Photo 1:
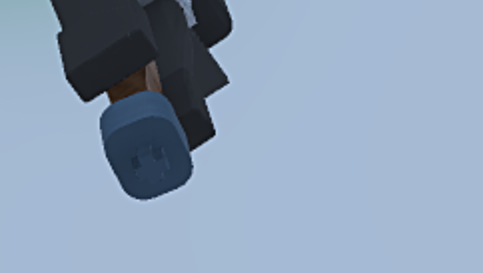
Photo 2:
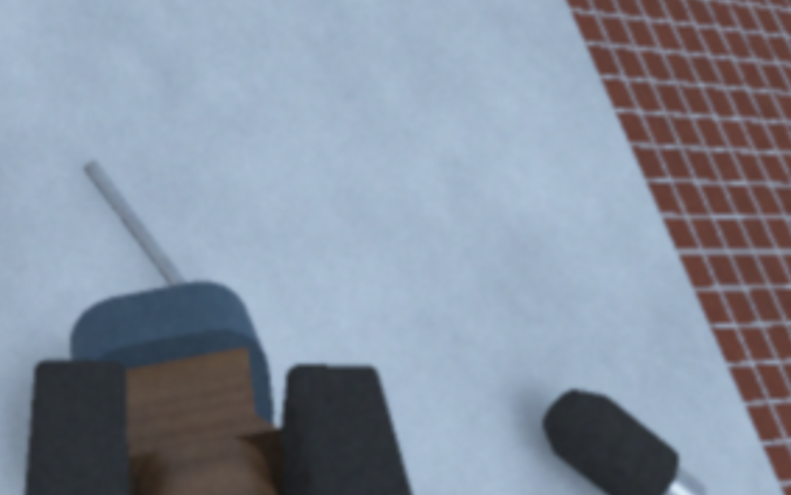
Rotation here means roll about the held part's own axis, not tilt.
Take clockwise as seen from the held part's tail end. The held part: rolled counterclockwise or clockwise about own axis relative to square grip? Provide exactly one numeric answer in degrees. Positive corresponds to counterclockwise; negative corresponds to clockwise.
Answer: +10

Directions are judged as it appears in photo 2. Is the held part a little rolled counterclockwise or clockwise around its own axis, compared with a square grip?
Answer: Counterclockwise

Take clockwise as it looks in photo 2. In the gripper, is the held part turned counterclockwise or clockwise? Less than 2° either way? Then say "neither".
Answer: Counterclockwise
